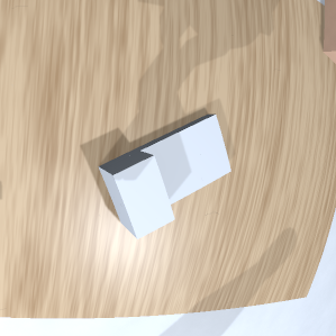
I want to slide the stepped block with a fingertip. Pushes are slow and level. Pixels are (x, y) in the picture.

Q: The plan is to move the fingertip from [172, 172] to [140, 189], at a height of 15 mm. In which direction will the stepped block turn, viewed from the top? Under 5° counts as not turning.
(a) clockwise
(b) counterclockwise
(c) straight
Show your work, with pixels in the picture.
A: In the picture, it goes mostly left.
The center of mass is at [159, 177].
The push's line passes through the center of mass.
Pushing left, through the center of mass, slides it with almost no turn.
Answer: c
